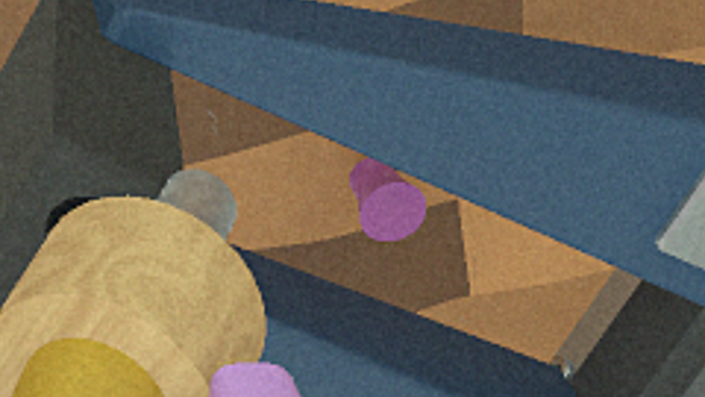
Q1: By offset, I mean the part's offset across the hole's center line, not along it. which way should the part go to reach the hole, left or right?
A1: left
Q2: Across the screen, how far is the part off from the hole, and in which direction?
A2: 12.5 mm to the right
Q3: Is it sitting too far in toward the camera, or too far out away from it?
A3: Too far in toward the camera
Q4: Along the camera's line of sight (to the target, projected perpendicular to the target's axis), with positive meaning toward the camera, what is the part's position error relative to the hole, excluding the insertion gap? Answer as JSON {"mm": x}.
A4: {"mm": 6.7}
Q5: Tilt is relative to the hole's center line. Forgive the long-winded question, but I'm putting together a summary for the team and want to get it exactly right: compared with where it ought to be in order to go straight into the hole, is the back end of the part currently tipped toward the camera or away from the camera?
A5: Away
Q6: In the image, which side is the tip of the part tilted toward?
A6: Right
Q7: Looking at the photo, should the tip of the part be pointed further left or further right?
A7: It should be pointed further left.
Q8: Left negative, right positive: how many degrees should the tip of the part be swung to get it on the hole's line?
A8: -21°
